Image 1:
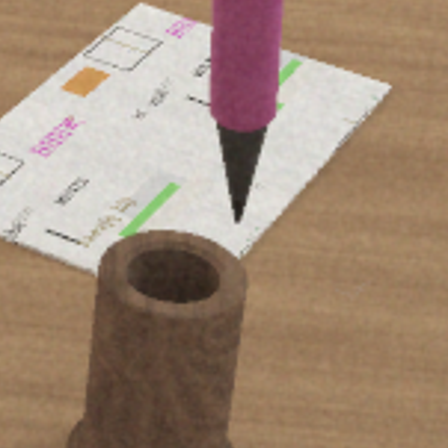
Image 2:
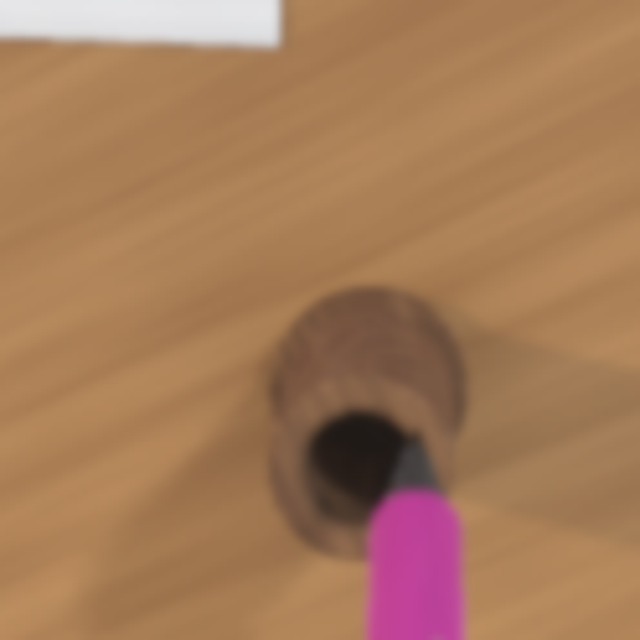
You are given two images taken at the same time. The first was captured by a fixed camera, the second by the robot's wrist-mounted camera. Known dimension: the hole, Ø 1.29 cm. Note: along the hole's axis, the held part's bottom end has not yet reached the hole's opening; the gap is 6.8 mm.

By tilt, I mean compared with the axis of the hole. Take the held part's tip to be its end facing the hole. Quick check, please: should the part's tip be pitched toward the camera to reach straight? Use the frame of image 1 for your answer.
Yes

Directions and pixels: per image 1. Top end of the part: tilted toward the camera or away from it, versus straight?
Toward

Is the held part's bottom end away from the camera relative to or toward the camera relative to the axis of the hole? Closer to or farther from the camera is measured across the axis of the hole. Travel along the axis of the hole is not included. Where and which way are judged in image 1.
away

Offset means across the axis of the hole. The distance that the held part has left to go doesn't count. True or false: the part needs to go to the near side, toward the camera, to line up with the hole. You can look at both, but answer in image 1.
True
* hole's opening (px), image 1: (173, 270)
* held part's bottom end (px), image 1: (237, 221)
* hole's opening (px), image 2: (361, 472)
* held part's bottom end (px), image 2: (416, 432)
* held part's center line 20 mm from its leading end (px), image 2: (416, 529)
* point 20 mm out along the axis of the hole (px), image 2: (355, 530)
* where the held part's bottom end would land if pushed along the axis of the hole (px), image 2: (417, 414)
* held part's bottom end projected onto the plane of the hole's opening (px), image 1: (232, 262)

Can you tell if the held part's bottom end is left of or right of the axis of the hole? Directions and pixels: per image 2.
right

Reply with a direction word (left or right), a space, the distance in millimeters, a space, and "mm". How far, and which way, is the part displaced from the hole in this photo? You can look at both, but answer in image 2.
right 5.7 mm
